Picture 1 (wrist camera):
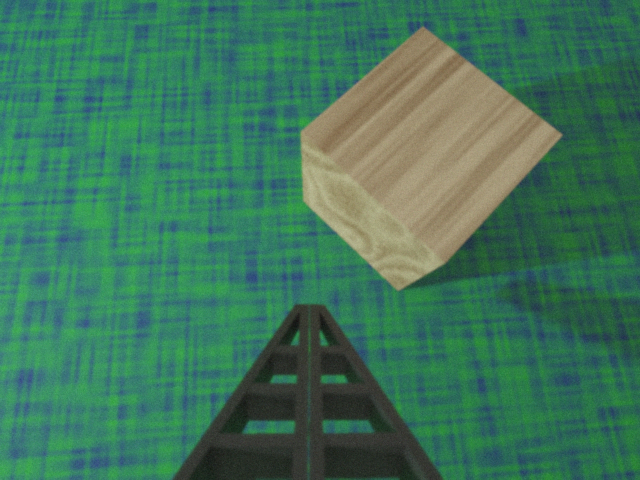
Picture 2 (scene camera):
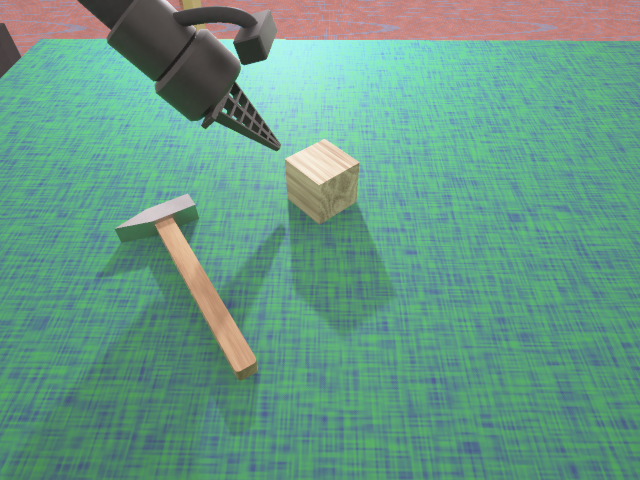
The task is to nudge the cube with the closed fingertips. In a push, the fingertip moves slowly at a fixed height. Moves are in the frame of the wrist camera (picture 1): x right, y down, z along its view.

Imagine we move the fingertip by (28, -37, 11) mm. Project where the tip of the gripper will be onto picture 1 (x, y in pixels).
(395, 195)

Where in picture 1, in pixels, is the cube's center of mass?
(408, 174)

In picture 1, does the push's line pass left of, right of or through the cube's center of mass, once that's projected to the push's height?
Through it

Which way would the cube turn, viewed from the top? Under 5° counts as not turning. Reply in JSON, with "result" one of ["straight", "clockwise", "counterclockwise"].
{"result": "straight"}
